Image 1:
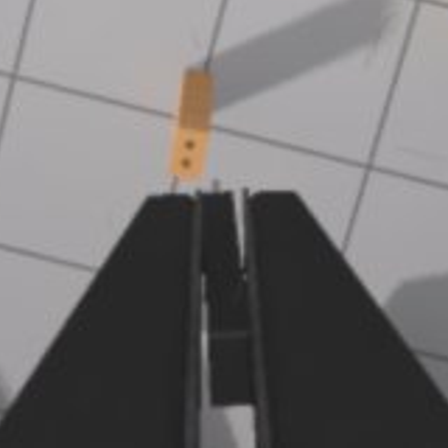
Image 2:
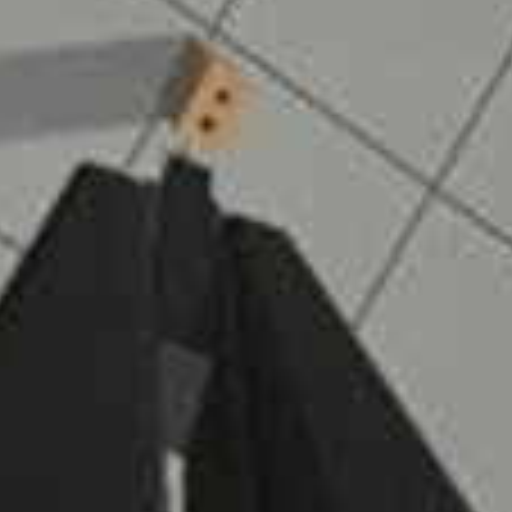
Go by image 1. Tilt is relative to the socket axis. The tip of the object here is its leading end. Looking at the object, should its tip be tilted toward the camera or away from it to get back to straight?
toward

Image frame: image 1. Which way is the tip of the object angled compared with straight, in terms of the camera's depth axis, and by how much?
Away from the camera, 9.9°

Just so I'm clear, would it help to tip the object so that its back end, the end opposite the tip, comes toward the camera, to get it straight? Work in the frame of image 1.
No

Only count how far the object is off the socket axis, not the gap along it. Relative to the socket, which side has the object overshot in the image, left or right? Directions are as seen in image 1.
Right

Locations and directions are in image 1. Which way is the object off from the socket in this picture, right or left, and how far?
Right, 3.7 mm

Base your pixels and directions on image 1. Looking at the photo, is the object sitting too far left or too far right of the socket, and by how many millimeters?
Too far right, 3.7 mm

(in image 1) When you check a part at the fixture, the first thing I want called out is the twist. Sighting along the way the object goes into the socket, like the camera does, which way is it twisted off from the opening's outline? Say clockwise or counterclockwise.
counterclockwise

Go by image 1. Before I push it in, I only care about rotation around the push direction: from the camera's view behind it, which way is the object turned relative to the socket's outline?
Counterclockwise

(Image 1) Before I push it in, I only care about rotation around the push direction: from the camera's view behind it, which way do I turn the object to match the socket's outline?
Clockwise

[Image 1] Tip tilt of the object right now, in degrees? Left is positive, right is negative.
+3.3°

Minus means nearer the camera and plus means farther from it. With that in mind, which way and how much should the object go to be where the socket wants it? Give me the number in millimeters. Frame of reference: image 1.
+3.1 mm
